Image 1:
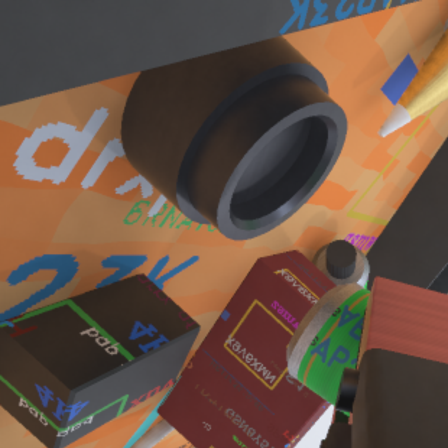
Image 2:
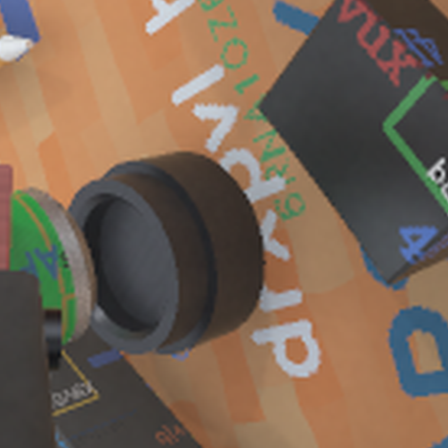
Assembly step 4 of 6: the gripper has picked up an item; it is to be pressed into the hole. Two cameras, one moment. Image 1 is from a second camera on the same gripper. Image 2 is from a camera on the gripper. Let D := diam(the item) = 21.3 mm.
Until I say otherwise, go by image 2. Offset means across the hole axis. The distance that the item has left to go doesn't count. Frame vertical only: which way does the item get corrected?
Toward the bottom
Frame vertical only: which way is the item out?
Toward the top
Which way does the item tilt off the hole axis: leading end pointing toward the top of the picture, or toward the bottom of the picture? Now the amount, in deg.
2° up
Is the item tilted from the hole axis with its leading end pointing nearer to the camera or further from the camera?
nearer
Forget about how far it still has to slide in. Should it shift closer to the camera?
No
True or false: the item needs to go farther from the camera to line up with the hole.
True
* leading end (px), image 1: (317, 323)
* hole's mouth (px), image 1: (286, 175)
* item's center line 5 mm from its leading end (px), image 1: (338, 338)
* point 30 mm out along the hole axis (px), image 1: (410, 290)
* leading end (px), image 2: (62, 260)
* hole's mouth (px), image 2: (115, 268)
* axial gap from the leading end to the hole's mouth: 21 mm
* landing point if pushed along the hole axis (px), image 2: (174, 229)
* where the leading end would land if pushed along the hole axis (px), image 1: (236, 249)
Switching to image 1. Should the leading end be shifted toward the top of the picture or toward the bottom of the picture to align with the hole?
up
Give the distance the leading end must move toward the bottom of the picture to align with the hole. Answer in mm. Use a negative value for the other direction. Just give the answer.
-16
